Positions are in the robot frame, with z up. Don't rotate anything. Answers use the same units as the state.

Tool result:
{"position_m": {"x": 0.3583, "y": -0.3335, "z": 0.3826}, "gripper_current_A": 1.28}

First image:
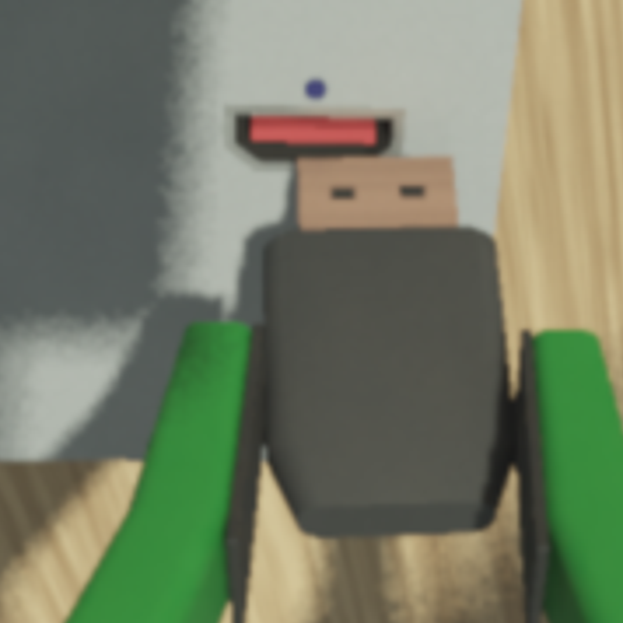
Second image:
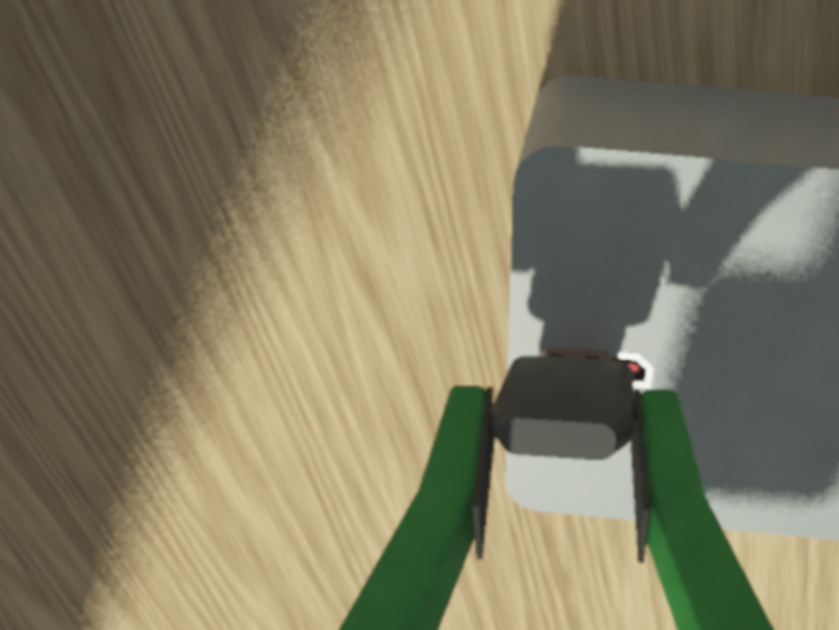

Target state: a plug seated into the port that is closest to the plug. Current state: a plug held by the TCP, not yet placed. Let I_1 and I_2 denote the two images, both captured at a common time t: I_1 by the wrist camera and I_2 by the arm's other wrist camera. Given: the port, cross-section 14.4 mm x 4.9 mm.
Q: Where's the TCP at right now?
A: {"x": 0.3583, "y": -0.3335, "z": 0.3826}
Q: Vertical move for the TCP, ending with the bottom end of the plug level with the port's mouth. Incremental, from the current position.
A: {"x": 0.0000, "y": 0.0000, "z": -0.0019}
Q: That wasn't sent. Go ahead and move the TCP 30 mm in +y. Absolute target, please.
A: {"x": 0.3583, "y": -0.3035, "z": 0.3826}
